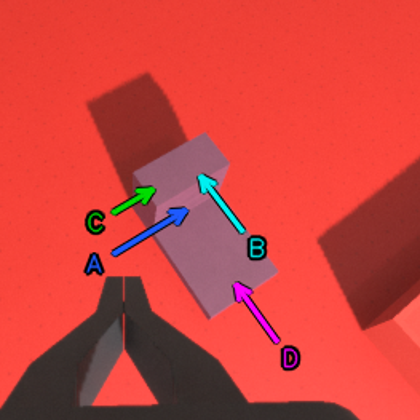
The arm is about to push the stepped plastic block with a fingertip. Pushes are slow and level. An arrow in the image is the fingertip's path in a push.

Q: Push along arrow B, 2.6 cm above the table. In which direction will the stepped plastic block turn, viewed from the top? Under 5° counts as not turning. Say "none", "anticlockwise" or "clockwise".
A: anticlockwise
